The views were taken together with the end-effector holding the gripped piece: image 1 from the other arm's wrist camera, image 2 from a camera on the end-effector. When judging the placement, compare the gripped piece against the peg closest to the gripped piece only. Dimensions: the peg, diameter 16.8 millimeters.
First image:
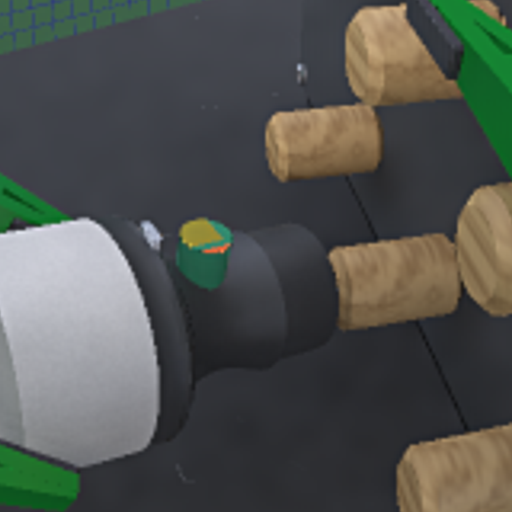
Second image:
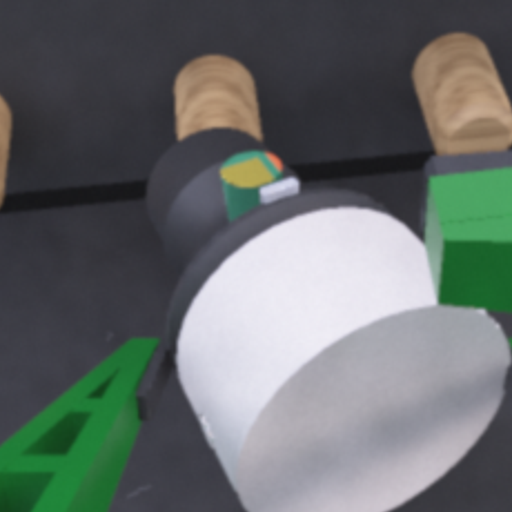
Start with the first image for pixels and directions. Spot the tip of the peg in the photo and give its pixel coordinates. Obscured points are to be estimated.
[330, 291]

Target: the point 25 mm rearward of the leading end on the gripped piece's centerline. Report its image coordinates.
[193, 315]

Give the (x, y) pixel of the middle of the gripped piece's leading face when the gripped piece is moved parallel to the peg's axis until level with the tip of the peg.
[327, 282]

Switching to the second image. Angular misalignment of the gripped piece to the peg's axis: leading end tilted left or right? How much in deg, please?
18° left

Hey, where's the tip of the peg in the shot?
[222, 169]

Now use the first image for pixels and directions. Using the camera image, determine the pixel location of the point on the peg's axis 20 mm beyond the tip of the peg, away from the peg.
[233, 303]

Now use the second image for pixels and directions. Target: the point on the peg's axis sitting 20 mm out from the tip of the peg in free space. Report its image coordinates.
[230, 243]

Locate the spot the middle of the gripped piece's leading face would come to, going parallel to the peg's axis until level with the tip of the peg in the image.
[210, 170]

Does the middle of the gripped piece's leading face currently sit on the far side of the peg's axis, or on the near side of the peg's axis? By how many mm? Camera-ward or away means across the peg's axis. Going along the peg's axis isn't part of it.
0.0 mm

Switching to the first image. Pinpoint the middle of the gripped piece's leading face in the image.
[301, 285]

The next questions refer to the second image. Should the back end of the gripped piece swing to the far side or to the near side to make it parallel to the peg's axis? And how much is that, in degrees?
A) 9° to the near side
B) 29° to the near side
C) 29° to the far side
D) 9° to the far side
D

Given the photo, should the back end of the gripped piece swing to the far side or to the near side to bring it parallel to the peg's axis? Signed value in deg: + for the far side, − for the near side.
+9

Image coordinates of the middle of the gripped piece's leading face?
[212, 189]

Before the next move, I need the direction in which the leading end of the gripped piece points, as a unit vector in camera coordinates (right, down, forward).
[-0.45, -0.65, 0.61]

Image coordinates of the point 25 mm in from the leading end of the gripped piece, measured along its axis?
[263, 262]

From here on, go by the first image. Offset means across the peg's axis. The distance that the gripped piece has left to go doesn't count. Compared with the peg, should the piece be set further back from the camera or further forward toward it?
Further forward
